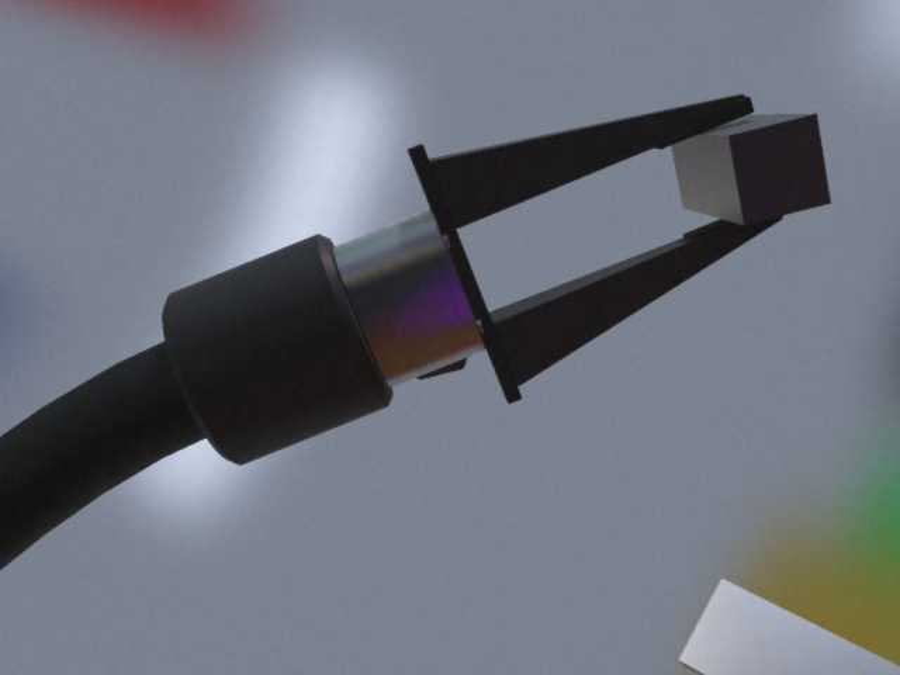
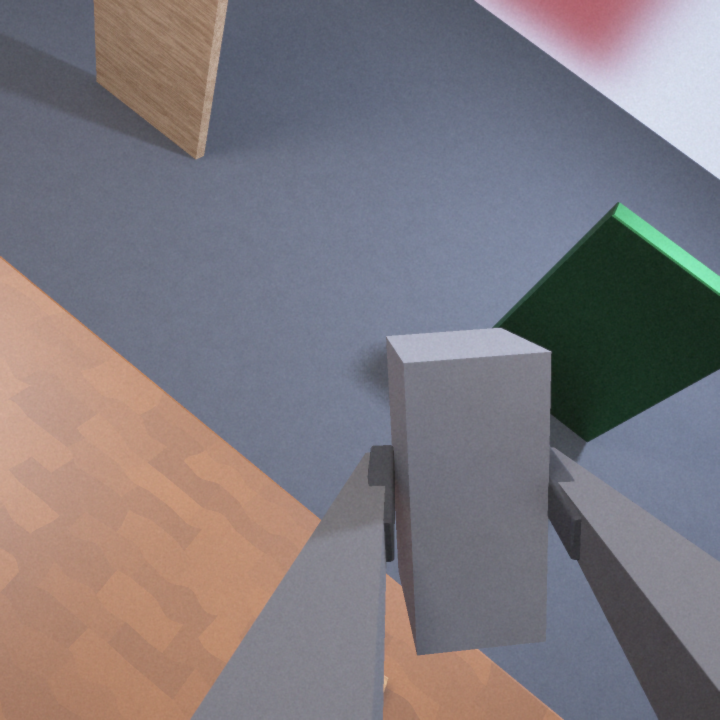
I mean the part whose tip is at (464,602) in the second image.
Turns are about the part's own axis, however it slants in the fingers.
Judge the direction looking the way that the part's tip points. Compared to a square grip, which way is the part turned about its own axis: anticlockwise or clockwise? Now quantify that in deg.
anticlockwise, 7.8°

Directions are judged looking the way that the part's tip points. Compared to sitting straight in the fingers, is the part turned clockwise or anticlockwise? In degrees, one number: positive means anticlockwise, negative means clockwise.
7.8

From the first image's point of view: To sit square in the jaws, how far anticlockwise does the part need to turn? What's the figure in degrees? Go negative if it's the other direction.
7.8

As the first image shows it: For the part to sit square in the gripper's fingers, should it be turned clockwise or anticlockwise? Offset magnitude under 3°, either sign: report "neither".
anticlockwise

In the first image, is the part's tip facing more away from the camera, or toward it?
toward
